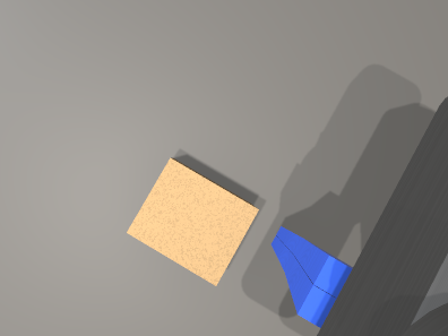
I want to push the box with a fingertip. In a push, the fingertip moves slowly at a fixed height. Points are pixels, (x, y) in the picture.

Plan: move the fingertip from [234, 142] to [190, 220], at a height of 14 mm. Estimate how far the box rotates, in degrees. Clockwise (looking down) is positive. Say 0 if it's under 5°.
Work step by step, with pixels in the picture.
In the picture, it goes mostly down.
The center of mass is at [193, 216].
The push's line passes through the center of mass.
Pushing down, through the center of mass, slides it with almost no turn.
Answer: 0
